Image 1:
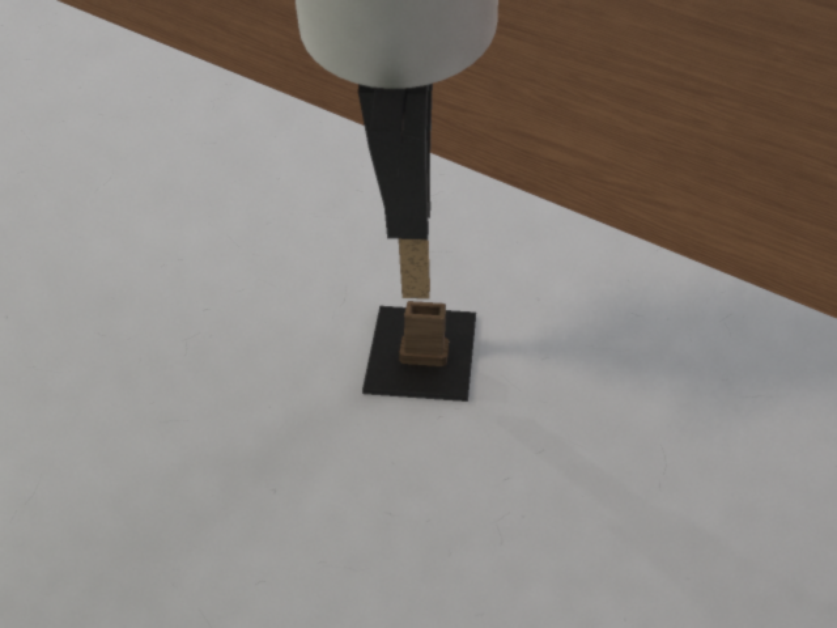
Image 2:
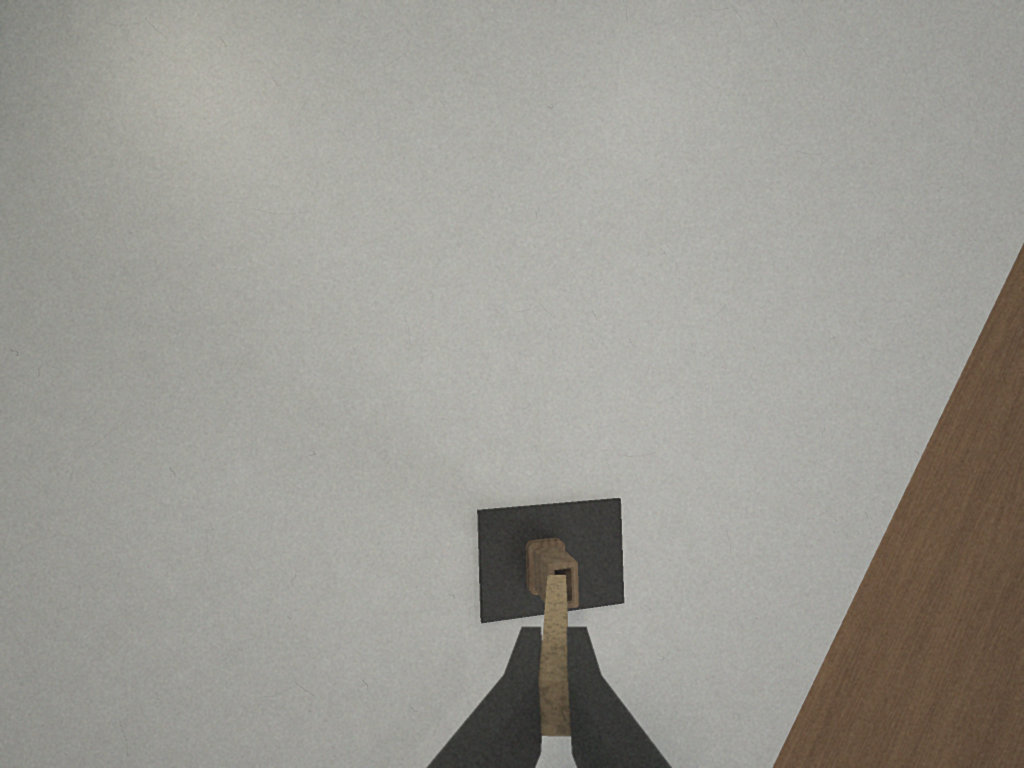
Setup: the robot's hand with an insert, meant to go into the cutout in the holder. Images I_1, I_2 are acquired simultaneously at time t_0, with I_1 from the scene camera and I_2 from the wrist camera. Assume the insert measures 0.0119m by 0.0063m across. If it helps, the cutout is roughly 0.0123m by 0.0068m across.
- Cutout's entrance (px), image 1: x=425, y=309
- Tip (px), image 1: x=416, y=292
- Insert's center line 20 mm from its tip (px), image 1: x=414, y=264
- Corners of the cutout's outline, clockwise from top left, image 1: x=412, y=304, x=439, y=305, x=438, y=314, x=410, y=312
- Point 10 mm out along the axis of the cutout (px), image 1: x=425, y=290
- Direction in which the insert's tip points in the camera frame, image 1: [0.03, 0.58, 0.81]
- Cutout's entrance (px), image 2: x=563, y=586
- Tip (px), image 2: x=557, y=592
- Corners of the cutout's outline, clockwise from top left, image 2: x=554, y=570, x=571, y=568, x=572, y=601, x=555, y=603
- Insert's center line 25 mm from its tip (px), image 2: x=556, y=625
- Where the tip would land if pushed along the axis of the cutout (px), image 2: x=546, y=578
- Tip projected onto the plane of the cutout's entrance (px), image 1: x=415, y=317
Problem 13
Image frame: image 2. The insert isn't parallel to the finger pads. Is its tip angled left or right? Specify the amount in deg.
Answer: 0 degrees
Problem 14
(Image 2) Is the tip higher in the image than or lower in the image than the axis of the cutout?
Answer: Higher
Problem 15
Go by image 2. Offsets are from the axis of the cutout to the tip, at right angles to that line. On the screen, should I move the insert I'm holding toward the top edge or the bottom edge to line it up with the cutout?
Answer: bottom
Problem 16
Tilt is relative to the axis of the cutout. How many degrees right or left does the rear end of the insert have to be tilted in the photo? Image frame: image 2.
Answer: 19° right.
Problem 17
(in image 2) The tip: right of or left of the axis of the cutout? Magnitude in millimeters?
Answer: 7 mm left
